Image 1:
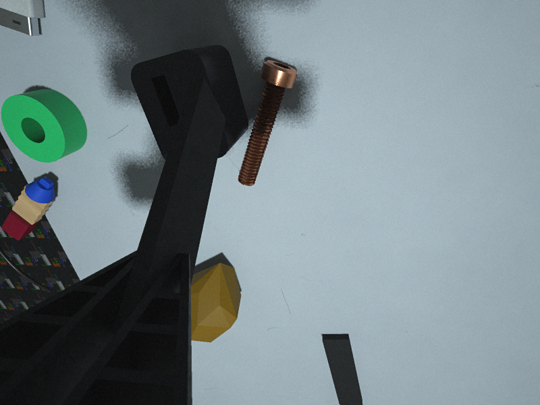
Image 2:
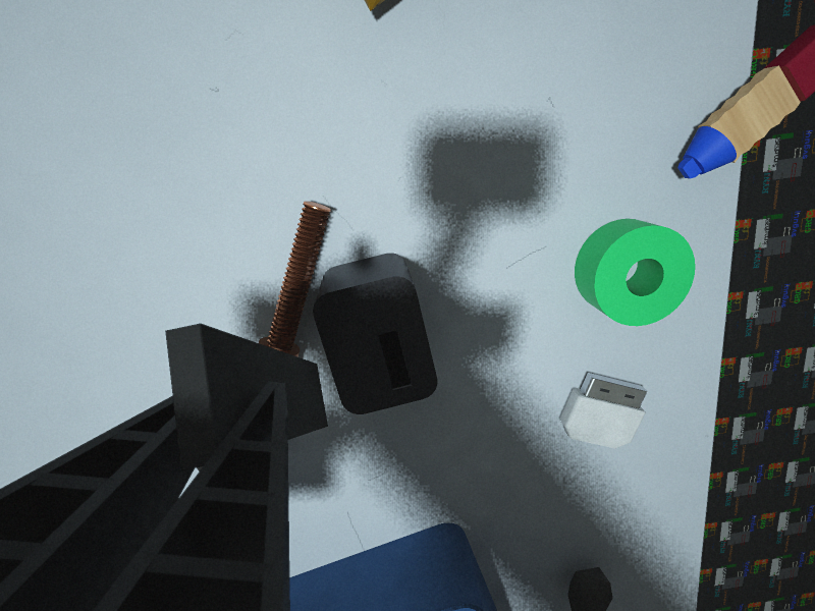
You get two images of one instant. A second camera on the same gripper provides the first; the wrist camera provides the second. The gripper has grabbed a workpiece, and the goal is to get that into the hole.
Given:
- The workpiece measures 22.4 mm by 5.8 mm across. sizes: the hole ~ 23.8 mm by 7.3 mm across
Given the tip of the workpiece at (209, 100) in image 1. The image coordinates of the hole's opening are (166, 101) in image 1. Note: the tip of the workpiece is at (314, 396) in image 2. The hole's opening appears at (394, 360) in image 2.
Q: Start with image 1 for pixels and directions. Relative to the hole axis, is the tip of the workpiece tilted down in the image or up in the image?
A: Up
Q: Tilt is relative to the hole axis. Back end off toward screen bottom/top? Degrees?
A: Toward screen bottom, 29°
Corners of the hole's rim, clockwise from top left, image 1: (150, 78), (163, 74), (181, 123), (169, 126)
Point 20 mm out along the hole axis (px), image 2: (398, 384)
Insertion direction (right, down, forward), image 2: [-0.08, -0.31, 0.95]
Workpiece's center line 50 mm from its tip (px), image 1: (184, 199)
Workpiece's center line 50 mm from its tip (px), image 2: (273, 395)
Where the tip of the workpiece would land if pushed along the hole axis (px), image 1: (222, 93)
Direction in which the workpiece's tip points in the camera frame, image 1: [0.08, -0.85, 0.52]
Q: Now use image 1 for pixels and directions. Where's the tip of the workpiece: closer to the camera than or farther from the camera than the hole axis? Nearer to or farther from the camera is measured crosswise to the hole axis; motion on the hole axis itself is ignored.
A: Closer
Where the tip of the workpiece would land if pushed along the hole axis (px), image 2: (318, 374)
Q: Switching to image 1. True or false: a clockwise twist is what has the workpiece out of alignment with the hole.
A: True
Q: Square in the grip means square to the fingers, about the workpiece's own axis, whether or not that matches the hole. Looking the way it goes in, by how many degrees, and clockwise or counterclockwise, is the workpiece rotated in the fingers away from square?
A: It's rotated 16° counterclockwise away from square.
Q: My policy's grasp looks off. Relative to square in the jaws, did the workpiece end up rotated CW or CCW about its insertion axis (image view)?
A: CCW
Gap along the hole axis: 17 mm
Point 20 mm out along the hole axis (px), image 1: (145, 110)
